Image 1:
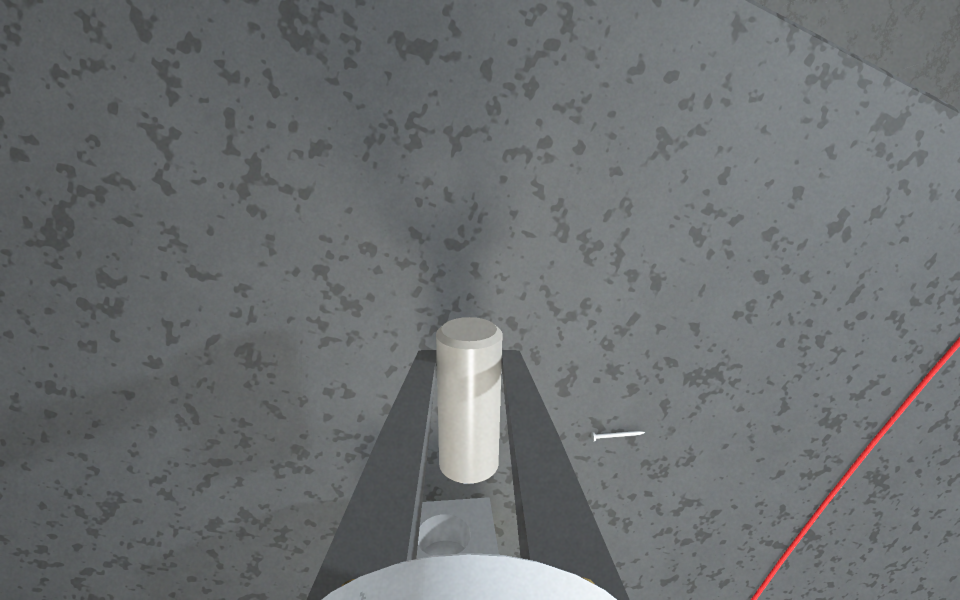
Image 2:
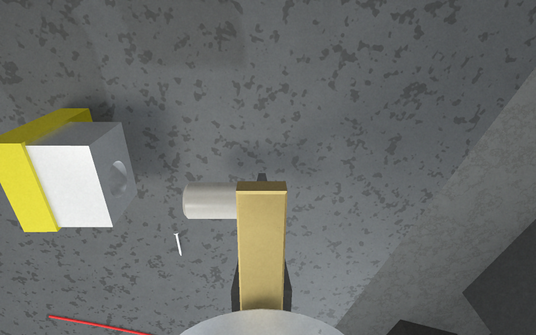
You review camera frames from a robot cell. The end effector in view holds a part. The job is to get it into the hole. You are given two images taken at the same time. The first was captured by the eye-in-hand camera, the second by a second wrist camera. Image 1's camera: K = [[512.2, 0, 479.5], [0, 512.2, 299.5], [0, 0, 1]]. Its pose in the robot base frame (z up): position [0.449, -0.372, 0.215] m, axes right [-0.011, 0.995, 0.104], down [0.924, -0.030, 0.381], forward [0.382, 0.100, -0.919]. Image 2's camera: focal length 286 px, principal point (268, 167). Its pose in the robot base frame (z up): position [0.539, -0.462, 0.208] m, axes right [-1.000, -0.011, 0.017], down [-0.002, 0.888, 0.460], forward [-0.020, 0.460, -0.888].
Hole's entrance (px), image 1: (443, 535)
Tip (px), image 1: (468, 466)
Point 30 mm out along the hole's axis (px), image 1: (442, 481)
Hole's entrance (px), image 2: (118, 179)
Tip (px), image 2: (186, 200)
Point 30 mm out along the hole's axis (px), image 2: (164, 179)
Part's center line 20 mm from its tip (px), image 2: (218, 200)
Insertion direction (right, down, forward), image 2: [-1.00, 0.00, -0.02]
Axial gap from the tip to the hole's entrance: 44.9 mm
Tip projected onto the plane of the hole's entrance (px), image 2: (115, 200)
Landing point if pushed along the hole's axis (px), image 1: (468, 550)
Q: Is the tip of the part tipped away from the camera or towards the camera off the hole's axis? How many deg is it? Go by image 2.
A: 0 degrees
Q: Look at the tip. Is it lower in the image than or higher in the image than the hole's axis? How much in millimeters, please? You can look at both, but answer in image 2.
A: 13.5 mm lower
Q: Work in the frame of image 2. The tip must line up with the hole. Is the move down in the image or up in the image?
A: Up
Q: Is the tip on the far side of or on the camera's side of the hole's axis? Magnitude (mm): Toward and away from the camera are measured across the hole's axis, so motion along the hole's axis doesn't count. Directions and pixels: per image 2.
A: 2.2 mm to the camera's side
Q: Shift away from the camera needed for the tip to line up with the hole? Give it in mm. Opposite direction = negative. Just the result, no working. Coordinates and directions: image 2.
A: 2.2
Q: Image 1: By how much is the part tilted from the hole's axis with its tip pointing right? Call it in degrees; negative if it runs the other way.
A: 0
